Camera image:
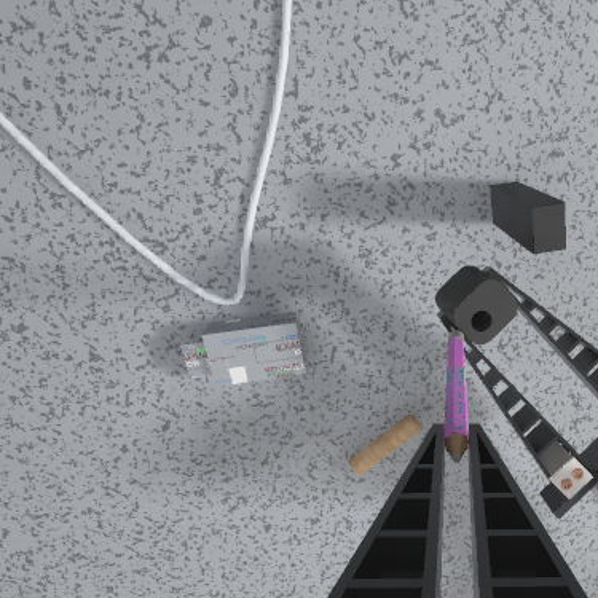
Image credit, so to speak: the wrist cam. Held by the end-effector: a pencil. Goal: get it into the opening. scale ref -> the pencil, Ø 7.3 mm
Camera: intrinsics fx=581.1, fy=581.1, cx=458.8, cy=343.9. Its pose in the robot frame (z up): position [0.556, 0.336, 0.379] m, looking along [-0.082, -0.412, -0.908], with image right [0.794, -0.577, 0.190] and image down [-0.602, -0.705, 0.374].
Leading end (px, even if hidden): [456, 337]
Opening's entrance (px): [481, 321]
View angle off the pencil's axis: 15°
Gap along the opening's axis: 2.1 mm
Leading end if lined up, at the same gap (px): [483, 322]
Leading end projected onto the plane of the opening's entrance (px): [454, 336]
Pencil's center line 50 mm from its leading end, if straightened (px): [491, 376]
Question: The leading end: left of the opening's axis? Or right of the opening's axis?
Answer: Left
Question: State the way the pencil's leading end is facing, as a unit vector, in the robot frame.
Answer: [0.08, -0.20, -0.98]
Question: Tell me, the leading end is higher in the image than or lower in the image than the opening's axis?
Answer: Lower
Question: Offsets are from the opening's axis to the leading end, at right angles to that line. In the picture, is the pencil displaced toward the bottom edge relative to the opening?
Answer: Yes
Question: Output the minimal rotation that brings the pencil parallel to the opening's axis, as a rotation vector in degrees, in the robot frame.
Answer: [11, 11, -1]
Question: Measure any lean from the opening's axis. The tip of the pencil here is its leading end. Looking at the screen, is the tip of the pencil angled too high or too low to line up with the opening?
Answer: Too low
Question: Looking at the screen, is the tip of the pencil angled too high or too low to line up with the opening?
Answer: Too low
